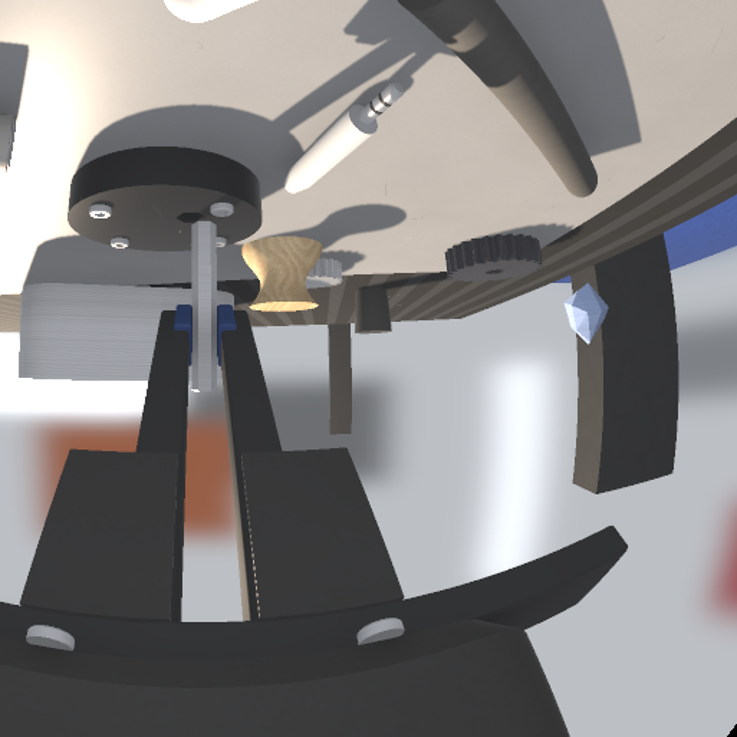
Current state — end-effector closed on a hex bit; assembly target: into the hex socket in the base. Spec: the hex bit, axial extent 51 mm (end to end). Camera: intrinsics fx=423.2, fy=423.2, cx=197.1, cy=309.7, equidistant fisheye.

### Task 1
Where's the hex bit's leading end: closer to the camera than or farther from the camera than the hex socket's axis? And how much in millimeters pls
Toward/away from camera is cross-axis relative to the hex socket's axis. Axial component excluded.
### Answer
1.1 mm closer

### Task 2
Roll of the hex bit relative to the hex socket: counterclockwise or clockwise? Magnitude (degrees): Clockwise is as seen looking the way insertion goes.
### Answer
Hard to tell from this view: somewhere between 5° clockwise and 23° counterclockwise. A closer look or another angle would help.

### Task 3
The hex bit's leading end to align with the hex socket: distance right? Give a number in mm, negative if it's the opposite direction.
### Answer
-4.0

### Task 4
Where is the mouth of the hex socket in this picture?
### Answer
(191, 217)

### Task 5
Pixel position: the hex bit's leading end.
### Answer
(204, 223)

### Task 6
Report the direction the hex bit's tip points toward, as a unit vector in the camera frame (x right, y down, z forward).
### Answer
[0.00, -0.99, 0.14]

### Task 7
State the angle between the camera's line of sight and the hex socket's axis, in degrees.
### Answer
70

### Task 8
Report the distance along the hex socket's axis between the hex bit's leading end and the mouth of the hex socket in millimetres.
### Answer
2.3 mm

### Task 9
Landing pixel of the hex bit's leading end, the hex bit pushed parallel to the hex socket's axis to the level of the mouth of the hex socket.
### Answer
(204, 216)

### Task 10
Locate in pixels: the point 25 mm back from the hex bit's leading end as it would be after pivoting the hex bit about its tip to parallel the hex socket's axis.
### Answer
(204, 302)
